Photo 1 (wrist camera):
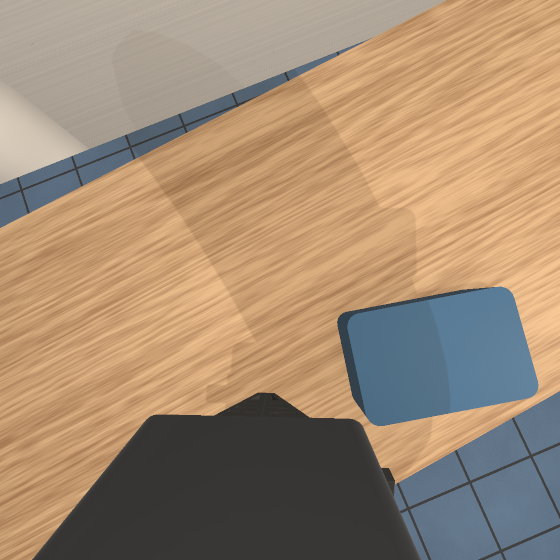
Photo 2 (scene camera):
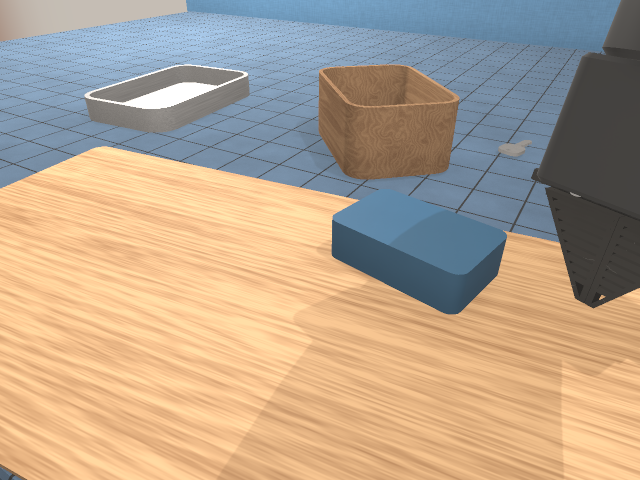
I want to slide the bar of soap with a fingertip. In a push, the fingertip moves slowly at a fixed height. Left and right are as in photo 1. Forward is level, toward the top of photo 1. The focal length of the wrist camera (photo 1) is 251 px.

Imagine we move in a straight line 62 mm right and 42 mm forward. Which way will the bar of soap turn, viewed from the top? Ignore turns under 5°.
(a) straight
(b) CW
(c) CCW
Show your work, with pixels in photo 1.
The push goes from (266, 399) to (375, 322).
In photo 1, it goes mostly right.
The center of mass is at (426, 350). Projected to the push's height, it's at (430, 351).
The push's line passes above the center of mass.
Pushing right, above the center of mass, turns it clockwise.
Answer: b

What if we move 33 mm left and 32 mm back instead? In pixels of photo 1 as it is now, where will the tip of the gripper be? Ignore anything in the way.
(205, 459)

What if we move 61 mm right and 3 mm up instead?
(379, 401)
